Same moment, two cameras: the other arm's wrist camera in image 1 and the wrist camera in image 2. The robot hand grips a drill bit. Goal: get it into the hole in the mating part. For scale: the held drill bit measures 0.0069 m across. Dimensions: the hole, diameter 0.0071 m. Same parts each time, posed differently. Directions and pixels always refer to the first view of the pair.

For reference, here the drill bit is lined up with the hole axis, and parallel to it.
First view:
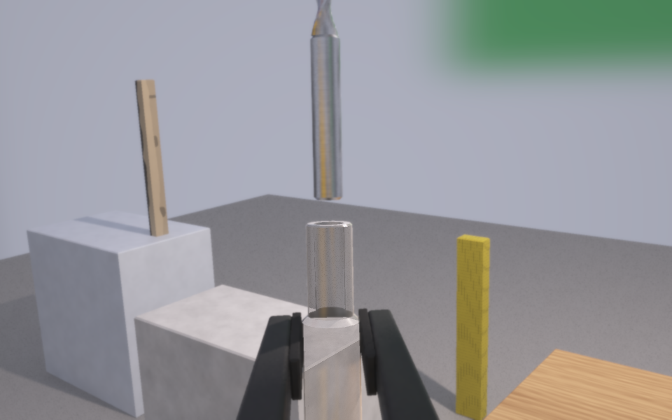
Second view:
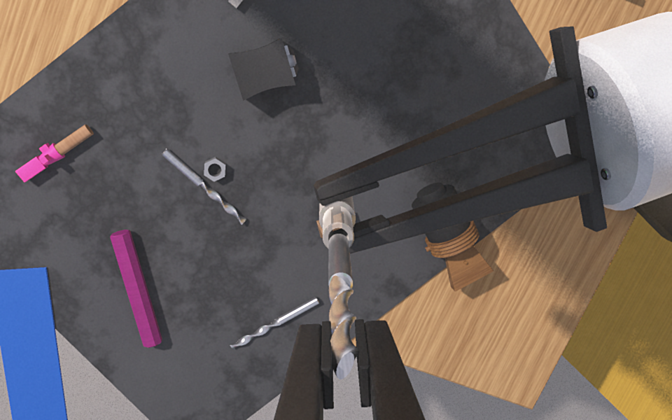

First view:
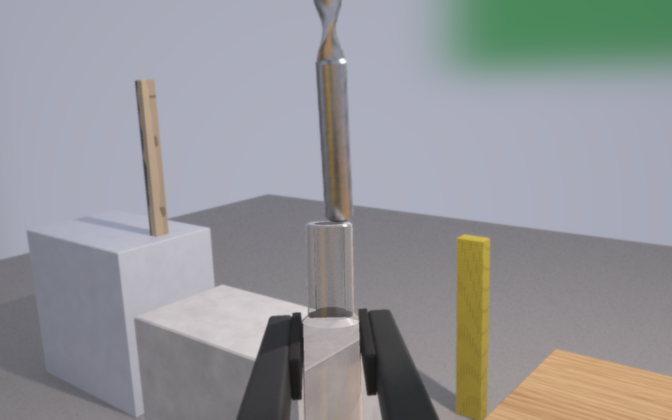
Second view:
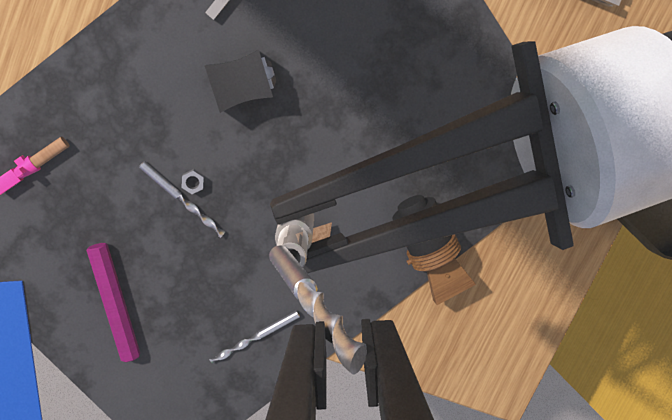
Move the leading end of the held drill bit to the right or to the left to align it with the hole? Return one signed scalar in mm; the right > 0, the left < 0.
-2.5
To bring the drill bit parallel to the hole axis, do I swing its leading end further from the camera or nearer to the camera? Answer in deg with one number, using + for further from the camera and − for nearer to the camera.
-16.1
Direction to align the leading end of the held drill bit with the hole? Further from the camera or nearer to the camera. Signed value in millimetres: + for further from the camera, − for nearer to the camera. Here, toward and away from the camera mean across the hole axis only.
-3.2
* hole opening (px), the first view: (328, 223)

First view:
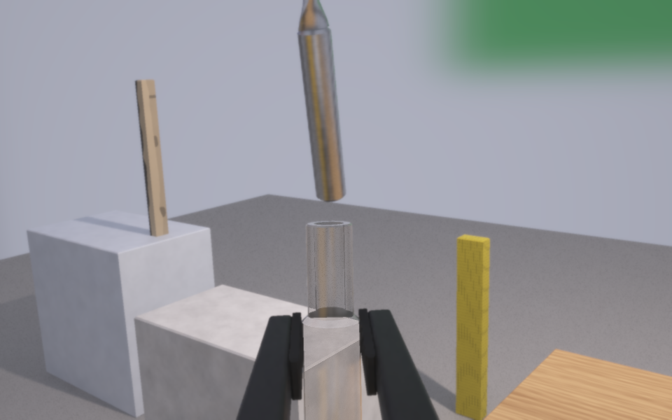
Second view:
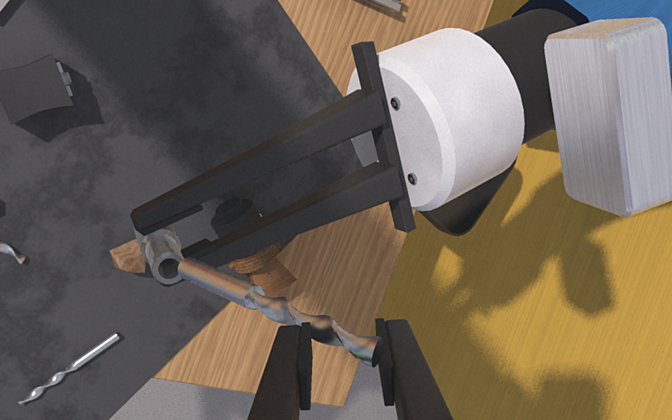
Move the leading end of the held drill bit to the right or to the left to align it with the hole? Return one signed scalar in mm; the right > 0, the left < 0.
-0.7
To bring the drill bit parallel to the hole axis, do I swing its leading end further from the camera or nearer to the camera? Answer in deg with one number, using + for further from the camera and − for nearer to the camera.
-20.8
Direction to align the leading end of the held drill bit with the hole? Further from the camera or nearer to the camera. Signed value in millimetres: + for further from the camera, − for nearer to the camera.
4.9
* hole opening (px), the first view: (328, 223)
